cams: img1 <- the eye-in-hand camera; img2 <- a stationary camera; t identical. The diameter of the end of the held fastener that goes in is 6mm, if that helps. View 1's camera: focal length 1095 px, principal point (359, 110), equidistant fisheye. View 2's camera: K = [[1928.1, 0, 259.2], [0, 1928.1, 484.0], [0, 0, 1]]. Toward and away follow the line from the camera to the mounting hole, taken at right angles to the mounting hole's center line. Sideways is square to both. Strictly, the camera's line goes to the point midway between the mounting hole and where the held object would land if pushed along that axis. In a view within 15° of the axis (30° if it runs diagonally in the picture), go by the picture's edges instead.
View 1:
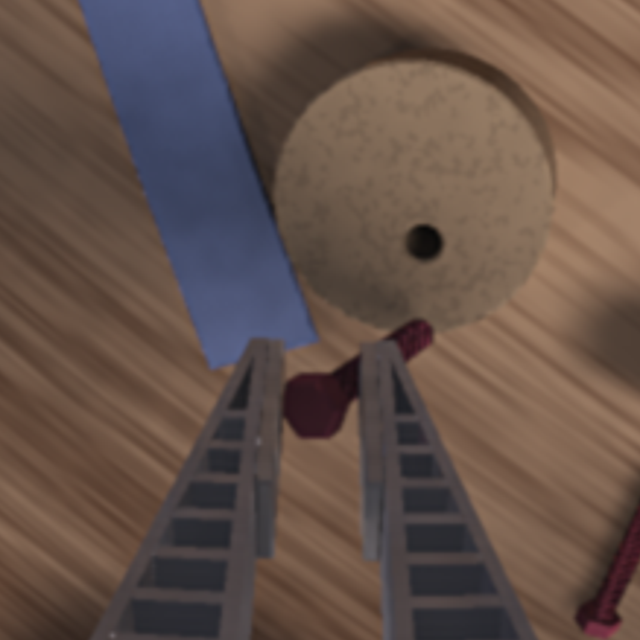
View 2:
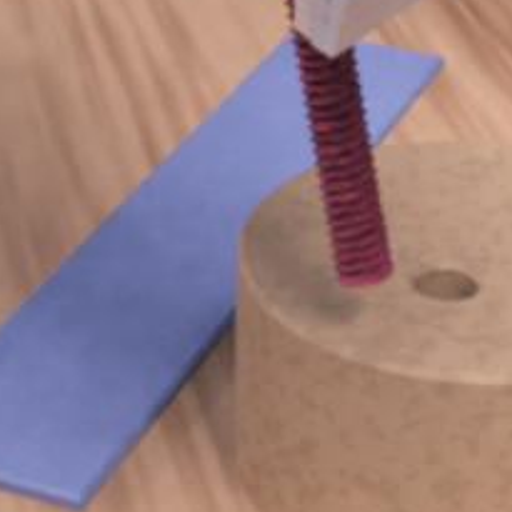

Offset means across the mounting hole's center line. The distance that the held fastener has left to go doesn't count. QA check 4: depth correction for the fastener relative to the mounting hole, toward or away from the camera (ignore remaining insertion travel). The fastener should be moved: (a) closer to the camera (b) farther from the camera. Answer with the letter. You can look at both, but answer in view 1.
a

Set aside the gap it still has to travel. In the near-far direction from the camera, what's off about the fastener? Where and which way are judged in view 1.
It's too far from the camera.

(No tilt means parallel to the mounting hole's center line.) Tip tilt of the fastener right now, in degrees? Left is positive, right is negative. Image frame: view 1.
-14.4°

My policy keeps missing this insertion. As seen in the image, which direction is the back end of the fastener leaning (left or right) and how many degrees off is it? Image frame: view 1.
Left, 14.4 degrees

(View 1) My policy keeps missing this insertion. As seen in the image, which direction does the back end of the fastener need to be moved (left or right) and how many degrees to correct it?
Right, 14.4 degrees

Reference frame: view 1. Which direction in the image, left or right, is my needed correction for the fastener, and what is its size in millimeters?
Left, 7 mm

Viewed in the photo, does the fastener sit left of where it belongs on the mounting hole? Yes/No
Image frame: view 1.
No

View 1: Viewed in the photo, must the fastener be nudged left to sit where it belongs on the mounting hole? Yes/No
Yes
